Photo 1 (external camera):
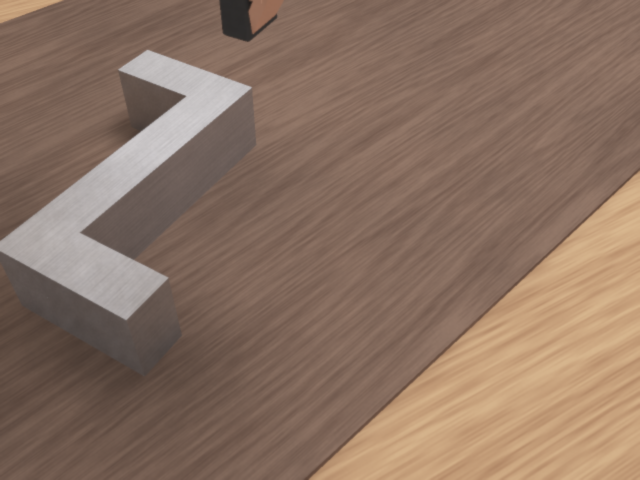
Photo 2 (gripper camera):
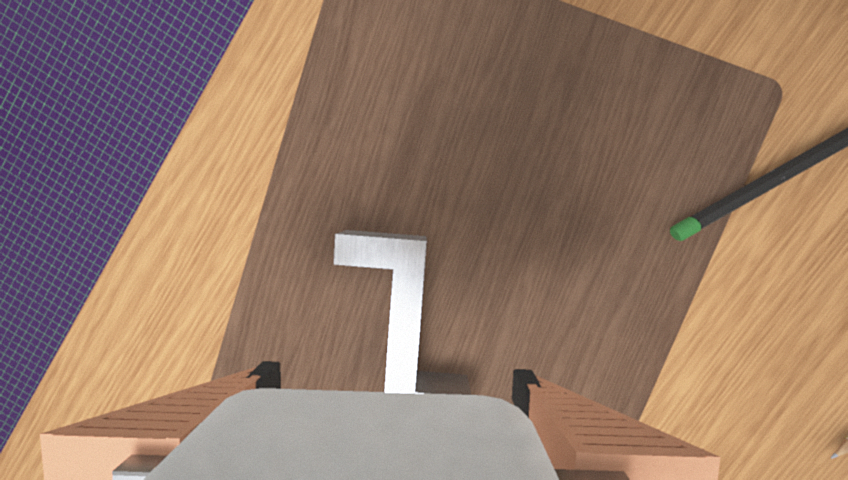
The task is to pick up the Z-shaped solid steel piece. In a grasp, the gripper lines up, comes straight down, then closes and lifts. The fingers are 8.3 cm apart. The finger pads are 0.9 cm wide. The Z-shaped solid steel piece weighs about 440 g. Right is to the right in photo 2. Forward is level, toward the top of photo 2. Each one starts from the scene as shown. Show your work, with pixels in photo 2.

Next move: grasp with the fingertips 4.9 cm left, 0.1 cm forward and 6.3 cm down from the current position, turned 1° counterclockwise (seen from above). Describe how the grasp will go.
Open fingertips: [238, 318] and [392, 321]
Their height above the table: 1.5 cm
Way in: a finger hits the Z-shaped solid steel piece at [392, 316].
Answer: A finger hits the Z-shaped solid steel piece on the way in.

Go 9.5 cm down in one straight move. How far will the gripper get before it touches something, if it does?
Path of the gripper's tip: [396, 380] to [410, 304]
Height above the table: 7.9 cm to -1.7 cm
After 7.9 cm, a finger hits the table at [481, 323].
Answer: About 7.9 cm

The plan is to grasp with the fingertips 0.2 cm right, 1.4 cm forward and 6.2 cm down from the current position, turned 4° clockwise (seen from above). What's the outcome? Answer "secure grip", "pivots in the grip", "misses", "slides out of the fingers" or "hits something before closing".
Open fingertips: [331, 289] and [488, 304]
Their height above the table: 1.7 cm
Way in: clear.
The fingers overlap it by 0.7 cm from their tips.
Width at the pads: 1.5 cm
Once gripped, the pads press on it head-on.
Weight: about 440 g
Center of mass: [405, 323], 1.7 cm horizontally from the middle of where it's gripped
The pads can hold that.
Answer: secure grip

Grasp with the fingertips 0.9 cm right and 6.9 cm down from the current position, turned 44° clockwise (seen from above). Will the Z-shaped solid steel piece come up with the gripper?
Open fingertips: [369, 265] and [476, 370]
Their height above the table: 1.0 cm
Way in: a finger hits the Z-shaped solid steel piece at [371, 263].
Answer: No

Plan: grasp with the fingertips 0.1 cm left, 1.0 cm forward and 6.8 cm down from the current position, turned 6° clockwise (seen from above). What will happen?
Open fingertips: [329, 290] and [481, 310]
Their height above the table: 1.1 cm
Way in: clear.
The fingers overlap it by 1.4 cm from their tips.
Width at the pads: 1.5 cm
Once gripped, the pads press on it head-on.
Weight: about 440 g
Center of mass: [405, 323], 1.2 cm horizontally from the middle of where it's gripped
The pads can hold that.
Answer: It's held firmly, and lifts cleanly.
